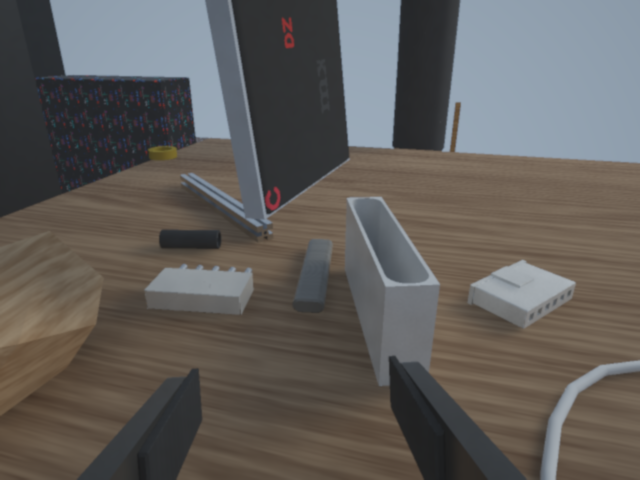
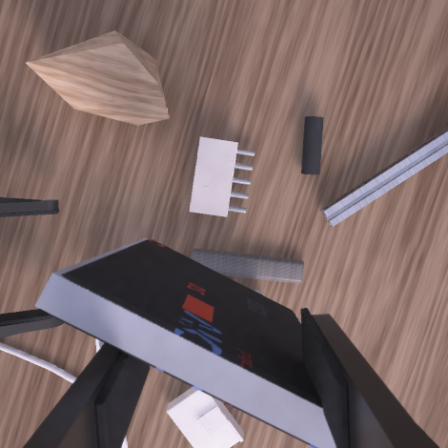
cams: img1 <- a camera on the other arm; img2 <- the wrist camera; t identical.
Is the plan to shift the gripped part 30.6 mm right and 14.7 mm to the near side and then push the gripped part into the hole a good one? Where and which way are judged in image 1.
Not yet. Swing the gripped part's back end 6° right, pivoting on its leading end. Twist it 30° counterclockwise, as seen from its back end. Then make that move, and push it straight in.
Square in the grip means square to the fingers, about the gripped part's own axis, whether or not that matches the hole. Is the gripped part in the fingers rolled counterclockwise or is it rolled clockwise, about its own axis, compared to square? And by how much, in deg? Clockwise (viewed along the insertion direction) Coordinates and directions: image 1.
Clockwise, 30°
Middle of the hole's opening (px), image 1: (383, 231)
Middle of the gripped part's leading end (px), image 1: (306, 183)
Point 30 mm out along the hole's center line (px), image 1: (388, 154)
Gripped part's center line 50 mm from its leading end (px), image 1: (290, 50)
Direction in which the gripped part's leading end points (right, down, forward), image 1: [0.11, 0.91, 0.40]
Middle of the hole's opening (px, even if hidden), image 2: (182, 334)
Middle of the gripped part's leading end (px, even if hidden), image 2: (217, 283)
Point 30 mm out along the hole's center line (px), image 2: (175, 363)
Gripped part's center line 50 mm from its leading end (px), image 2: (214, 310)
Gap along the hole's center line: 14.1 mm
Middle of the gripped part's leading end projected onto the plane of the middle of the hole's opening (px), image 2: (218, 275)
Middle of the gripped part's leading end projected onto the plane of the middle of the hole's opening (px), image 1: (306, 216)
